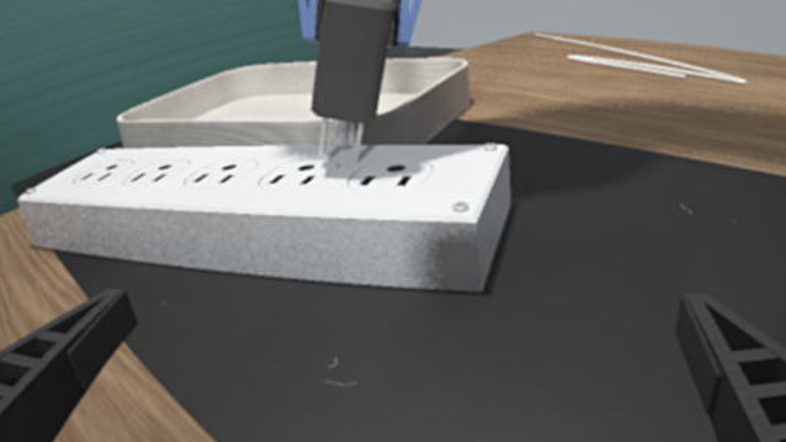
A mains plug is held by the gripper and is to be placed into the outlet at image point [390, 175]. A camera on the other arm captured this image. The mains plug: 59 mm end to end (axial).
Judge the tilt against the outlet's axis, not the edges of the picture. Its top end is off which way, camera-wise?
Toward the camera.
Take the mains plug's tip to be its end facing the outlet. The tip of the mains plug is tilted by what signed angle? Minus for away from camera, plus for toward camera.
-6.8°
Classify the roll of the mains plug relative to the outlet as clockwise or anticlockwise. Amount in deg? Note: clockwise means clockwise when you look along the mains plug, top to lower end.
18.8° anticlockwise
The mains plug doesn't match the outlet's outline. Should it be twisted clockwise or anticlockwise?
clockwise
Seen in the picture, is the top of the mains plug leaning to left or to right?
right
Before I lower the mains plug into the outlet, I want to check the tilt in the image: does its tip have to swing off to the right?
Yes
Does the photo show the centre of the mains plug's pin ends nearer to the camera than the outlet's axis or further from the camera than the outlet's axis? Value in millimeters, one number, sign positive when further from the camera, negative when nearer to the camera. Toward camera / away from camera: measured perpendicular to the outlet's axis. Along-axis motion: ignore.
25
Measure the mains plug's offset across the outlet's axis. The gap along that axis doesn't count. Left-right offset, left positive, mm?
16 mm
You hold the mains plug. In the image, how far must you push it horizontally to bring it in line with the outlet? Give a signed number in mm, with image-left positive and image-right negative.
-16 mm
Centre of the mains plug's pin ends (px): (340, 151)
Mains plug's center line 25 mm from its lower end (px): (348, 87)
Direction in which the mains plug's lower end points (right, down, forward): [-0.23, 0.88, 0.43]
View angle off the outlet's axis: 68.8°
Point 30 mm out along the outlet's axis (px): (379, 86)
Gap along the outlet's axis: 3 mm
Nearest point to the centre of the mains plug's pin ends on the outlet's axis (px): (389, 167)
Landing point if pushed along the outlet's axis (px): (341, 157)
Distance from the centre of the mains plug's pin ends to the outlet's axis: 30 mm
